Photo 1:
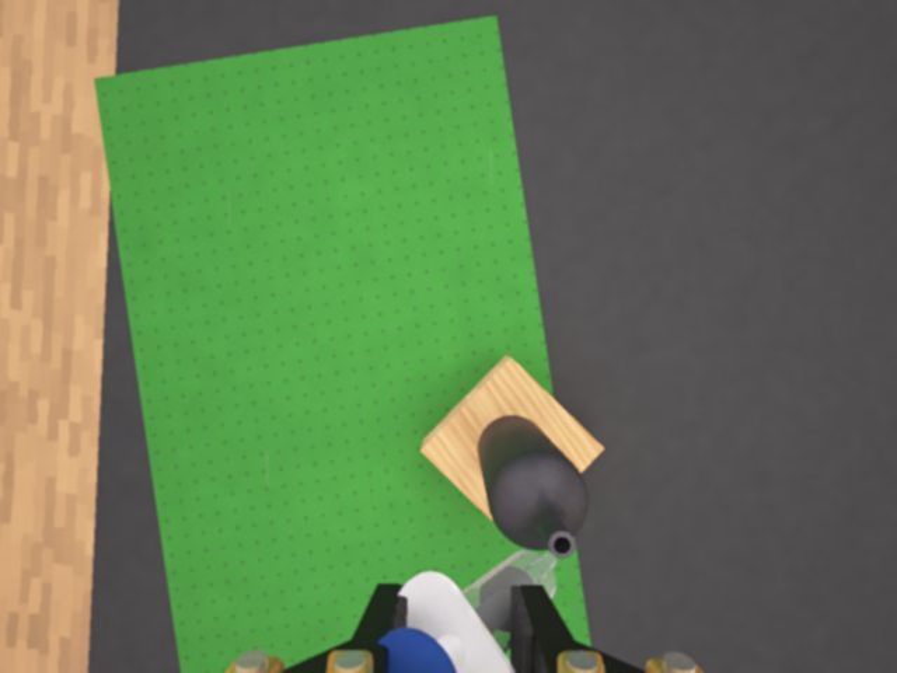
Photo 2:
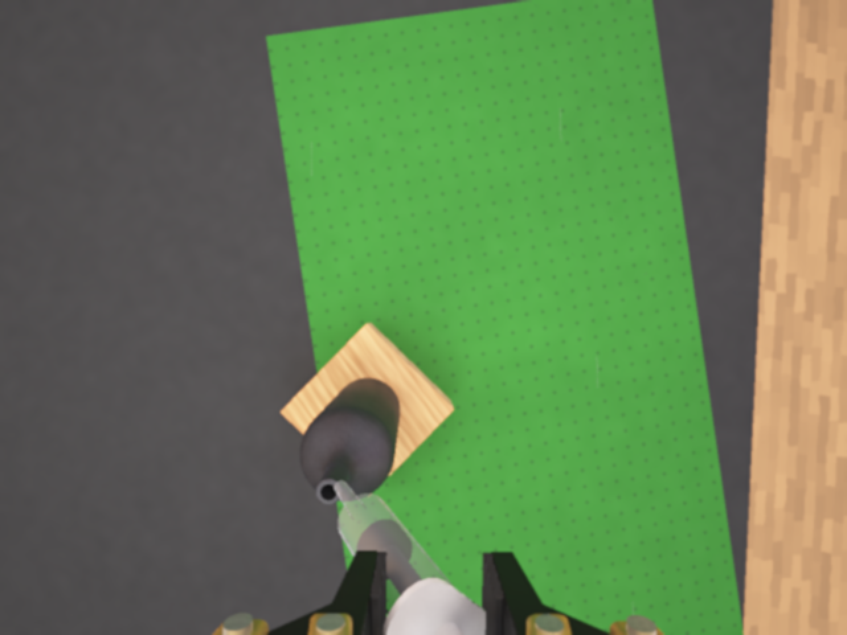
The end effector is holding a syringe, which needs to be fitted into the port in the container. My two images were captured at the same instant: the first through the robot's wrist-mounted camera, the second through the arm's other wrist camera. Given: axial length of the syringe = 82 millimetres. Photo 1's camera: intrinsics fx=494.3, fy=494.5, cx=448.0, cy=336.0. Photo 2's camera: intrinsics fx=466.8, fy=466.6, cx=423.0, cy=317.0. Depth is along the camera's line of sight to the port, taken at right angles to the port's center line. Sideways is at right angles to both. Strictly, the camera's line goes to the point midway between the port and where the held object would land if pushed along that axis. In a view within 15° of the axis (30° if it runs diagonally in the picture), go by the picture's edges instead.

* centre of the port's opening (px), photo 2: (328, 492)
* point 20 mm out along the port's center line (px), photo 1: (578, 575)
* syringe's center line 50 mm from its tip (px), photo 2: (407, 582)

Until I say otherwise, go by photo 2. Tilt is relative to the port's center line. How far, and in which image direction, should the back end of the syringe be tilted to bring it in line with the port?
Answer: 28° to the left

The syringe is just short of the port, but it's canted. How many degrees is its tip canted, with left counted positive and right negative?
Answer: +28°
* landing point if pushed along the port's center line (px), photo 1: (548, 555)
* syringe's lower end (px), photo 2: (340, 486)

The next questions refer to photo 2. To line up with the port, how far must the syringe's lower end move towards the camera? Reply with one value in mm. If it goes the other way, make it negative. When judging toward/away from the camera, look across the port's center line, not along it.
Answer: -4.6

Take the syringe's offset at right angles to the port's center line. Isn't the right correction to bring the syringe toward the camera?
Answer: No
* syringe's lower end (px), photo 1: (550, 559)
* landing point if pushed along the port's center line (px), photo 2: (341, 482)
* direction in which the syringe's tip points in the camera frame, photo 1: [0.46, 0.13, 0.88]
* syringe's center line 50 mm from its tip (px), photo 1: (486, 618)
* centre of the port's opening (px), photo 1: (562, 545)
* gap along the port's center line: 3.1 mm
